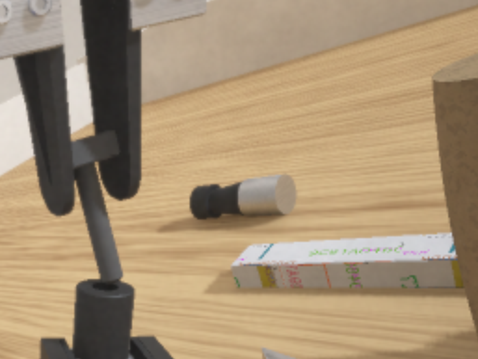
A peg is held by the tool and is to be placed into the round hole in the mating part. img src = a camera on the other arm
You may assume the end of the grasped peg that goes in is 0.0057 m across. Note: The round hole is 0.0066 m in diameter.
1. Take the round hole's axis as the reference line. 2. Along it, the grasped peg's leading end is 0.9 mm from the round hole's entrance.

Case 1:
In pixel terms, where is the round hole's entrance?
(105, 286)

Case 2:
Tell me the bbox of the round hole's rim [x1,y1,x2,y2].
[91, 282, 118, 290]

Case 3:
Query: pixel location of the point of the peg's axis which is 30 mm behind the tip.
(83, 167)

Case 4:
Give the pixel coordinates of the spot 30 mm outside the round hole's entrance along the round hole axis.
(114, 166)

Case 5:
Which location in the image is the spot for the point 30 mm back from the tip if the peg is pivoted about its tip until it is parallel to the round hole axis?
(122, 162)

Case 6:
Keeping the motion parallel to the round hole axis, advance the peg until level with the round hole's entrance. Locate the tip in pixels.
(112, 284)
